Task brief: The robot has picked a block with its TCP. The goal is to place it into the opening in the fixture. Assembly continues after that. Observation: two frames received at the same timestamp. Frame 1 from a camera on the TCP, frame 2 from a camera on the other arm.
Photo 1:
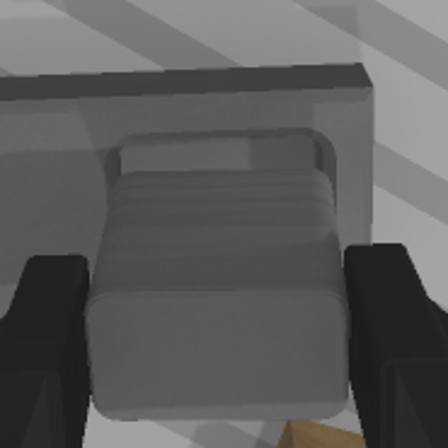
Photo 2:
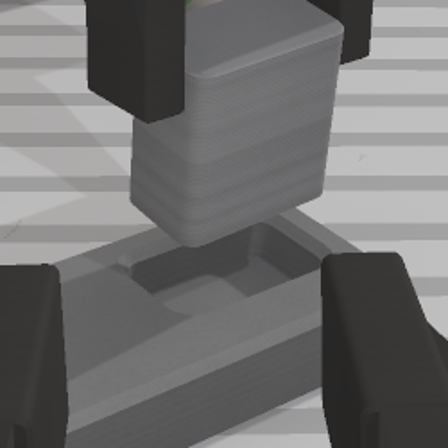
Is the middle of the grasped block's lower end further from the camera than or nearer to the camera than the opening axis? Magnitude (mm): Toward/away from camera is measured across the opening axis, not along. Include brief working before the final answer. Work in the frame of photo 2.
Photo 2: leading end at [226, 196], opening at [226, 258]
Photo 1: leading end at [223, 226], opening at [221, 200]
Let g be the gap along the axis, d the offset away from photo 2's camera, and s the offset to the right in photo 2
s ≈ -0.7 mm
In photo 2 it looks 12.1 mm out along the axis: 0.84 g + 0.53 d = 12.1
In photo 1 it looks 4.2 mm out along the axis: 0.38 g - 0.69 d + 0.61 s = 4.2
Solving: g = 13.8 mm, d = 0.9 mm
Answer: 0.9 mm further
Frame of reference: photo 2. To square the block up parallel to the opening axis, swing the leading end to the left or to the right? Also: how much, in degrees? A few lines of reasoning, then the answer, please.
Leading end at [226, 196]
30 mm back along its center line: [238, 63]
If it were straight, that would be at [235, 56]
The difference has a component of 3.2 px to the right
At about 5.44 px/mm, that's 3.2 / 5.44 = 0.6 mm
Its rear end leans asin(0.6 / 30) = 1° that way, so its leading end points to the left
Answer: 1 degree right
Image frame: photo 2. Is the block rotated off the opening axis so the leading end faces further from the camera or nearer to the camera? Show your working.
Leading end at [226, 196]
30 mm back along its center line: [238, 63]
If it were straight, that would be at [235, 56]
The difference has a component of 6.4 px nearer to the camera
At about 2.28 px/mm, that's 6.4 / 2.28 = 2.8 mm
Its rear end leans asin(2.8 / 30) = 5° that way, so its leading end points further from the camera
Answer: Further
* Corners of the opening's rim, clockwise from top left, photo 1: [114, 145], [324, 137], [324, 253], [122, 260]
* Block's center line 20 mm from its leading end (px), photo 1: [220, 291]
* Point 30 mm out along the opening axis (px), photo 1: [225, 276]
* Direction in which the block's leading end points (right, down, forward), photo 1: [0.04, -0.43, 0.90]
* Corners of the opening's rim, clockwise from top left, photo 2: [119, 260], [260, 209], [331, 256], [187, 313]
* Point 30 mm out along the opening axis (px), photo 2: [235, 124]
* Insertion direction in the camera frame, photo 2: [-0.04, 0.88, 0.47]
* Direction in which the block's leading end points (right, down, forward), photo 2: [-0.05, 0.83, 0.55]
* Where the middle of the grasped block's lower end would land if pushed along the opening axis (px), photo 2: [222, 255]
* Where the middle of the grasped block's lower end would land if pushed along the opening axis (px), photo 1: [221, 194]
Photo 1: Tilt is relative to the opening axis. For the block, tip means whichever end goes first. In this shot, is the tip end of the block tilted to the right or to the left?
It's tilted to the right.
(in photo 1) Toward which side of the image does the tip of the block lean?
Right
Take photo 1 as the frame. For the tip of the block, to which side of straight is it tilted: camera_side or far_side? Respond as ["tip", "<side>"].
["tip", "camera_side"]
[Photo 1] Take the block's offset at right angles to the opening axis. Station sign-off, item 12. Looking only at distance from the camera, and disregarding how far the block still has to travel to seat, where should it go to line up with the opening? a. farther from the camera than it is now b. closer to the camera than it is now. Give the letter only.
a
